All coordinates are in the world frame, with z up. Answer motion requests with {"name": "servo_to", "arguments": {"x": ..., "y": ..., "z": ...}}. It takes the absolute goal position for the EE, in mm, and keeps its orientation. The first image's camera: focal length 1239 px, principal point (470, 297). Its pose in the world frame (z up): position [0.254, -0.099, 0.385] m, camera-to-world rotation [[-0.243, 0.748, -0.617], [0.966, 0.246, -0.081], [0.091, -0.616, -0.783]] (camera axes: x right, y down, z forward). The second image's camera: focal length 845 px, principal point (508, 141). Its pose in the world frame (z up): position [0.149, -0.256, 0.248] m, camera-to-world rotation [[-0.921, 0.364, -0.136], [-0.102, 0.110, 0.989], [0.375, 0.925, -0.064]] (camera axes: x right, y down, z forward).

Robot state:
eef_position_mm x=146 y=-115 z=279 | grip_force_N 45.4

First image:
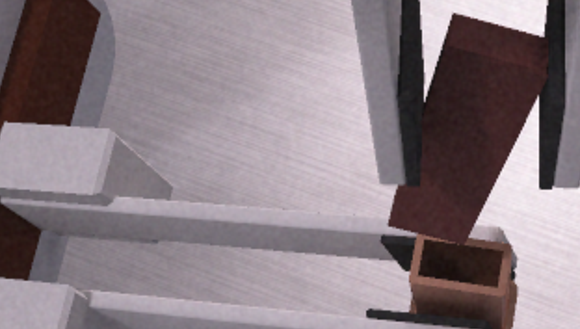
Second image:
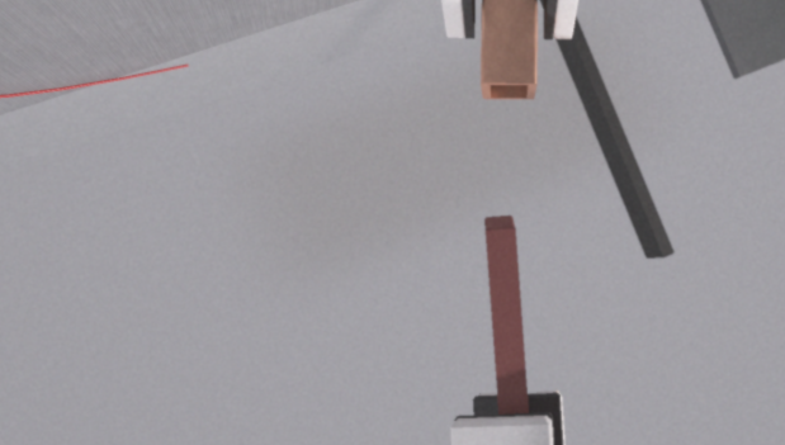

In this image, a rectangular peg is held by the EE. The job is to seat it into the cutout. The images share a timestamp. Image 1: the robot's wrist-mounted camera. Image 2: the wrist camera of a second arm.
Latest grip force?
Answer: 45.4 N

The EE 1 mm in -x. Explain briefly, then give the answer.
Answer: Now at x=146 y=-115 z=279
Move by x=-1 y=0 z=0
x: 146 - 1 = 145
y: -115 + 0 = -115
z: 279 + 0 = 279
=> {"name": "servo_to", "arguments": {"x": 145, "y": -115, "z": 279}}

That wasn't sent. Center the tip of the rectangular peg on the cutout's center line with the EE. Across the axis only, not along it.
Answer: {"name": "servo_to", "arguments": {"x": 144, "y": -111, "z": 280}}
